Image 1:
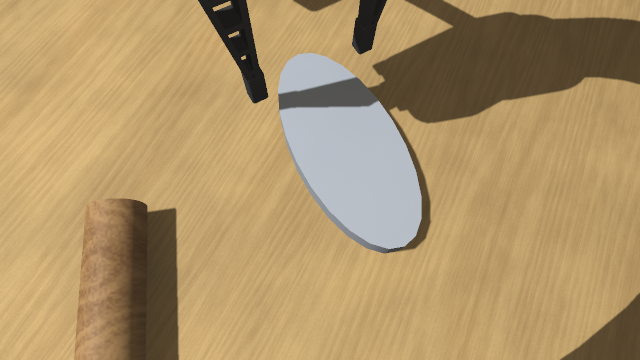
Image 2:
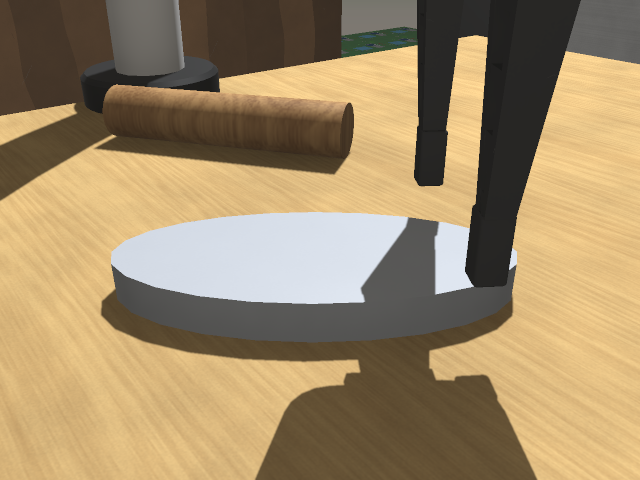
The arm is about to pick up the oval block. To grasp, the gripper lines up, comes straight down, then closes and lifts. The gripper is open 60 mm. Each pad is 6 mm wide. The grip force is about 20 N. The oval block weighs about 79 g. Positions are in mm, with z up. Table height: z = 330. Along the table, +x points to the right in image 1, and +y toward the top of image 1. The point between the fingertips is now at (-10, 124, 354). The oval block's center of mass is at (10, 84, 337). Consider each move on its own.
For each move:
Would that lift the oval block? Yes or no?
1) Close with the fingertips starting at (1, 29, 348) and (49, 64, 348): No
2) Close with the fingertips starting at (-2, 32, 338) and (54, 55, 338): Yes
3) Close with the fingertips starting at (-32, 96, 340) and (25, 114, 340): No
